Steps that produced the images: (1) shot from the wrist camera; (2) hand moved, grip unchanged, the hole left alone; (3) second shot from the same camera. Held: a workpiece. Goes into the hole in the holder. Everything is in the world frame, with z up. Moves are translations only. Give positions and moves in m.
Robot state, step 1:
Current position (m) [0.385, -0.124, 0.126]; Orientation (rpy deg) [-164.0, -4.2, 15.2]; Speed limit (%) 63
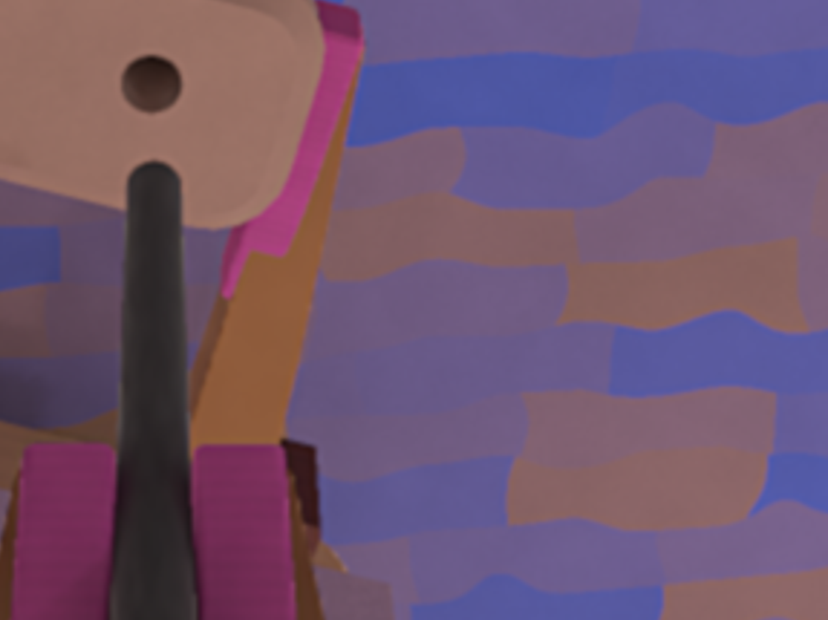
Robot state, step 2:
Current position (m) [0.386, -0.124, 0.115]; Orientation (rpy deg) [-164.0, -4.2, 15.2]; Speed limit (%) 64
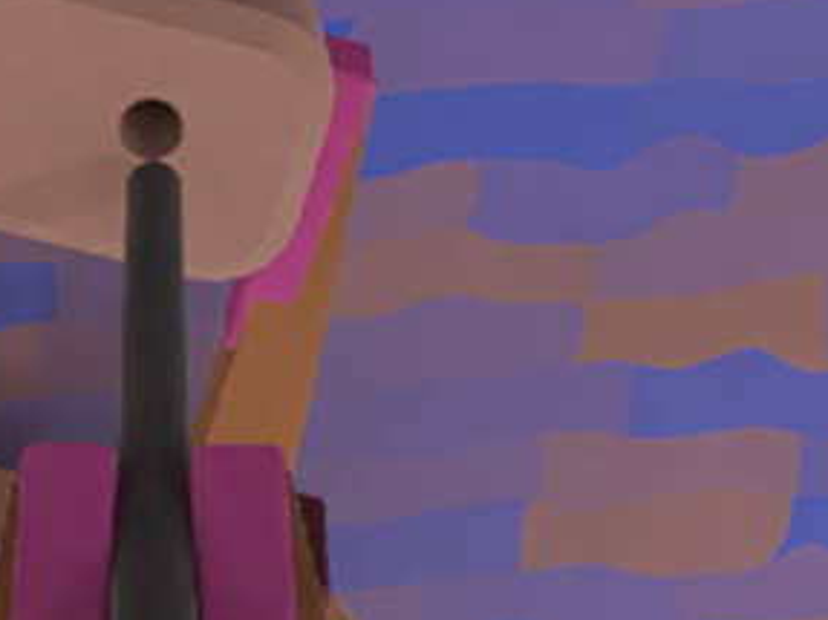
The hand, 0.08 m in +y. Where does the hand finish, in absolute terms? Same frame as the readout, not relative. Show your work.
Now at [0.386, -0.124, 0.115]
Move by [0.000, 0.080, 0.000]
x: 0.386 + 0.000 = 0.386
y: -0.124 + 0.080 = -0.044
z: 0.115 + 0.000 = 0.115
So: [0.386, -0.044, 0.115]
